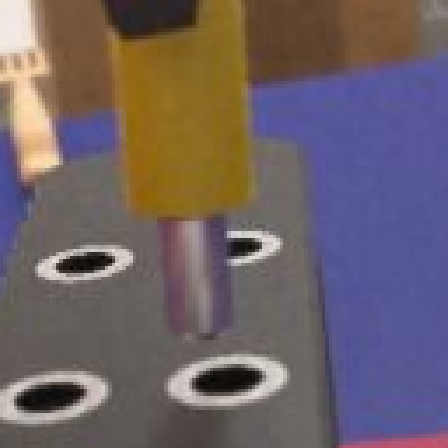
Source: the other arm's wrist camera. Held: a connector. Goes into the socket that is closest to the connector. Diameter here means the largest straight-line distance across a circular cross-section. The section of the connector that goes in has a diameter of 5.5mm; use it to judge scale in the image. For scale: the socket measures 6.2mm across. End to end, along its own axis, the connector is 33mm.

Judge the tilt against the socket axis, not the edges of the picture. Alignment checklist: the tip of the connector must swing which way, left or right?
right
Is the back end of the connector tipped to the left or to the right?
right
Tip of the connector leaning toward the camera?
Yes
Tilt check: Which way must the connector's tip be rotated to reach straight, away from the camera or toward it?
The tip must be rotated 4° away from the camera.
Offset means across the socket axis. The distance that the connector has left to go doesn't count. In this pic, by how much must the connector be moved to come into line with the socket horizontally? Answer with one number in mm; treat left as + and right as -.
-1.6 mm
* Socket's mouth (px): (227, 380)
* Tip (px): (201, 333)
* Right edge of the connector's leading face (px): (224, 331)
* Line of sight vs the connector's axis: 72°
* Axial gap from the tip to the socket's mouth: 4.5 mm
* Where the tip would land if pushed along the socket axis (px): (207, 383)
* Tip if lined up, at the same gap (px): (221, 330)
